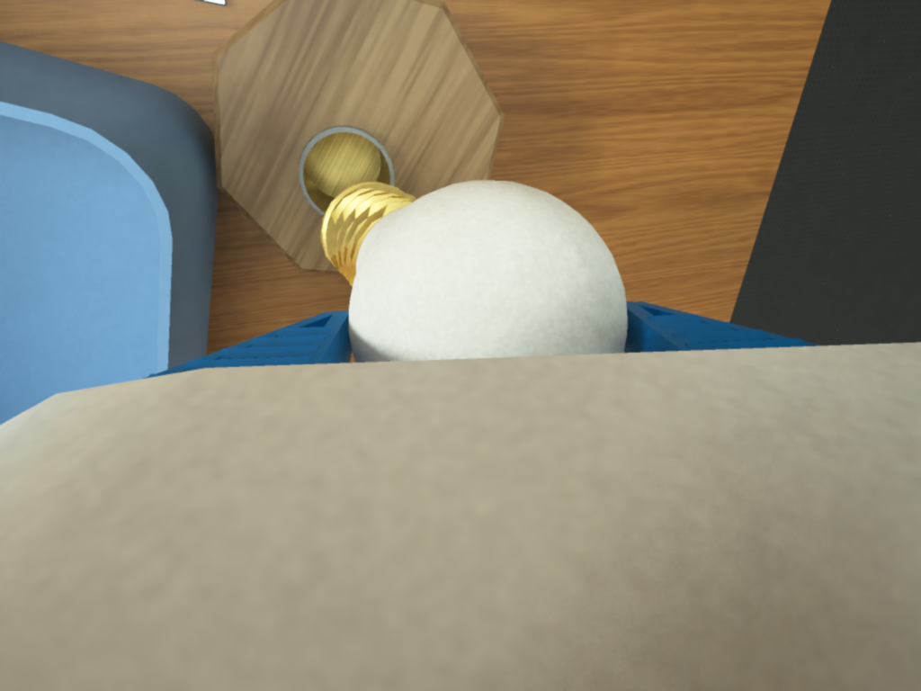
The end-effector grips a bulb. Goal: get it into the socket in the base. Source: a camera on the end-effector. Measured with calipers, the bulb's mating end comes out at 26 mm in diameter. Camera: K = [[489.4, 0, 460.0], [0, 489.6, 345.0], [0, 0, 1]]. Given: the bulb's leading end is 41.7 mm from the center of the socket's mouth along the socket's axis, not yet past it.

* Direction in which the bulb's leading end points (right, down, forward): [-0.51, -0.46, 0.73]
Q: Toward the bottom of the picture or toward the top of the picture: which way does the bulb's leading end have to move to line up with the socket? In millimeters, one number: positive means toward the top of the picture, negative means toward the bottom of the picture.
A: 3.7
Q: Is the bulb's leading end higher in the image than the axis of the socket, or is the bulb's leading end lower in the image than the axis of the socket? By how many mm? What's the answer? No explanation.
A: 3.7 mm lower
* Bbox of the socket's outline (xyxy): [303, 132, 389, 219]
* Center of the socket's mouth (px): (347, 178)
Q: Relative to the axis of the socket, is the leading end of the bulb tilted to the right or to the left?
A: Left
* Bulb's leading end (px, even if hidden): (368, 230)
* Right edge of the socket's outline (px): (390, 175)
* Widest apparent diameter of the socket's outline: 90 px
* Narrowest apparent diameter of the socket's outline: 84 px
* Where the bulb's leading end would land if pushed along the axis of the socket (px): (356, 189)
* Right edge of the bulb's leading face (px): (410, 223)
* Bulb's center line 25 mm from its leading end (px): (411, 263)
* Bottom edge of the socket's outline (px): (352, 219)
